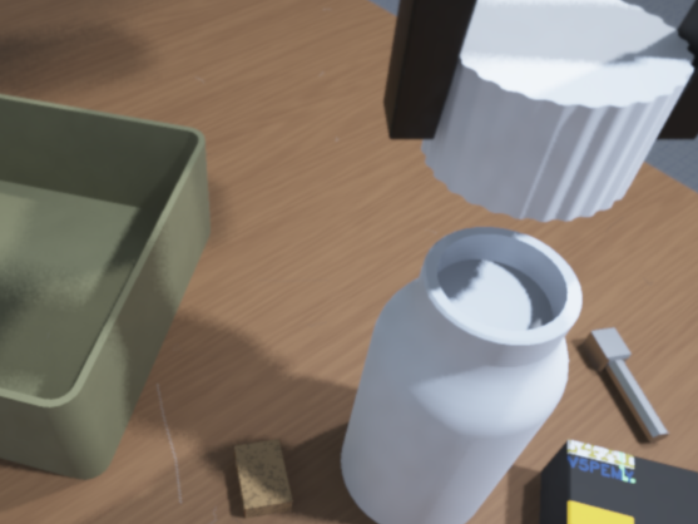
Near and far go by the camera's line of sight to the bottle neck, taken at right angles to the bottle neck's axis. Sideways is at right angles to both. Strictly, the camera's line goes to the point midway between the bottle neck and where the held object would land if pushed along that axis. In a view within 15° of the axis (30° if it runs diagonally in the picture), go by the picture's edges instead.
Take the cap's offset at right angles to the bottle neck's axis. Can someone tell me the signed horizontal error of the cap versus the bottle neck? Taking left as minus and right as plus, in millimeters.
-7 mm
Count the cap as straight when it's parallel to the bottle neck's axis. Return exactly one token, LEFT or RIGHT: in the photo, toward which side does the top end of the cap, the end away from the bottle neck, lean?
LEFT
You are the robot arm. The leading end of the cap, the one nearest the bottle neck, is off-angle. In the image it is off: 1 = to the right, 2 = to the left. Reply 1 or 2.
1
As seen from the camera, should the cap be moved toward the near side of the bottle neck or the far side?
near
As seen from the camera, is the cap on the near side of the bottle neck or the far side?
far
